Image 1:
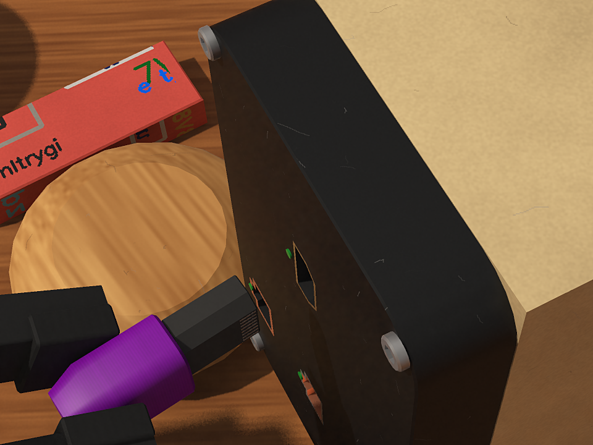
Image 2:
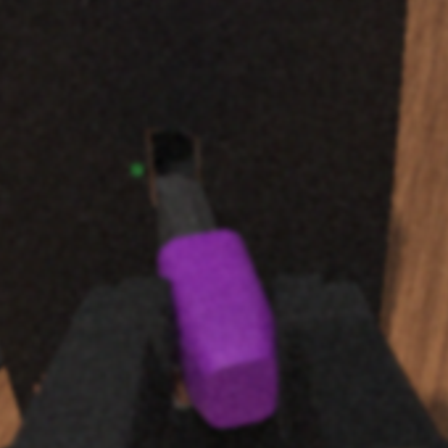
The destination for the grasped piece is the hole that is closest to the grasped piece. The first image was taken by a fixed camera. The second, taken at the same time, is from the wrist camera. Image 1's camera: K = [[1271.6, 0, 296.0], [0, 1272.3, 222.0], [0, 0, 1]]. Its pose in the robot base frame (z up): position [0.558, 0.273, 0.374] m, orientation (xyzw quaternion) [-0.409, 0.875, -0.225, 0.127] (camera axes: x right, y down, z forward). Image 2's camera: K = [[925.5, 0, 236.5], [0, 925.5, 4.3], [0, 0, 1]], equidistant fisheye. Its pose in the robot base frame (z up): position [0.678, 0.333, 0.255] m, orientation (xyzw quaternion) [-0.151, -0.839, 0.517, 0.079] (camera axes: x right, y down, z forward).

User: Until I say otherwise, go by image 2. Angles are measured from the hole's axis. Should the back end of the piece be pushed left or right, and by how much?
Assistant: Left, 7.4°
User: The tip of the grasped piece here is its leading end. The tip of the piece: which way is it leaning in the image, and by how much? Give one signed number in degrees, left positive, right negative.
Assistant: 7.4°
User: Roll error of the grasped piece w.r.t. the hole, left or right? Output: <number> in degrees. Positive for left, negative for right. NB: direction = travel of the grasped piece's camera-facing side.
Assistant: -1.2
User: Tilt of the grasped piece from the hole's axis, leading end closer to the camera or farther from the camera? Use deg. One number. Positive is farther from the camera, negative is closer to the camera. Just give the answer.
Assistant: -0.6
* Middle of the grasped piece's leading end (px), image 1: (248, 305)
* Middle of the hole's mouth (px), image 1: (305, 279)
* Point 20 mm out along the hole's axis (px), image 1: (210, 324)
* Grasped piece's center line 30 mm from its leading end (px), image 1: (112, 392)
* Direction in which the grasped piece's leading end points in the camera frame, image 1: [0.82, -0.51, 0.25]
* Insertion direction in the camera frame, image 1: [0.89, -0.41, 0.20]
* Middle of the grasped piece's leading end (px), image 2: (178, 209)
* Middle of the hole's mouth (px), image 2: (174, 165)
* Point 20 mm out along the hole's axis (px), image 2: (183, 241)
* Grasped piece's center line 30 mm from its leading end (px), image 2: (223, 341)
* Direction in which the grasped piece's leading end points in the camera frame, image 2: [-0.25, -0.44, 0.86]
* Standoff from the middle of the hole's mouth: 12 mm
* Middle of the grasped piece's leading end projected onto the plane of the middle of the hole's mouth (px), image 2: (173, 166)
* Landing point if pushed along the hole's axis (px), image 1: (305, 279)
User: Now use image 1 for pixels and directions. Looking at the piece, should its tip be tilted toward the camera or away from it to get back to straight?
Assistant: toward
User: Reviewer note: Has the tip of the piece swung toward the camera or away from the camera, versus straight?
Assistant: The tip has swung 2.9° away from the camera.
